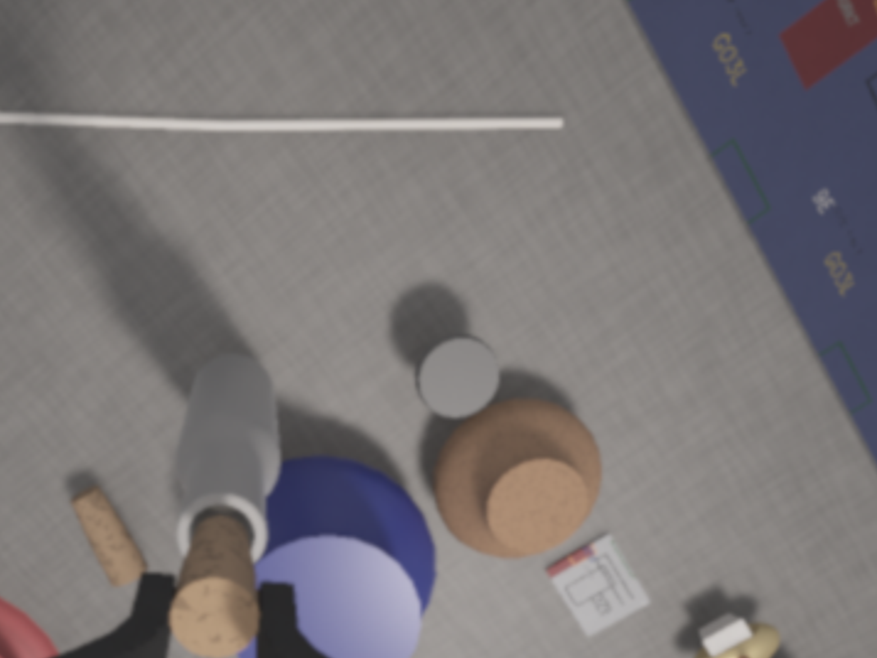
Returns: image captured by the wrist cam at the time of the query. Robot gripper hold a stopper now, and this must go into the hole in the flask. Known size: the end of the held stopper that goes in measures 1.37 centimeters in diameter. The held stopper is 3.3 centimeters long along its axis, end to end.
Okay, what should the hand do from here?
Shift the stopper 0.0032 m away from the camera. Then slide it straight in.
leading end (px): [220, 542]
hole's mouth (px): [221, 536]
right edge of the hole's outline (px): [254, 539]
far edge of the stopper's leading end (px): [218, 567]
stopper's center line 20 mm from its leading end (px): [217, 585]
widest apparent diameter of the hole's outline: 68 px
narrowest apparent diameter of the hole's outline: 62 px
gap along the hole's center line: 0.0108 m
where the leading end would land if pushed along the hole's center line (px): [222, 522]
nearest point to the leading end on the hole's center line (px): [219, 556]
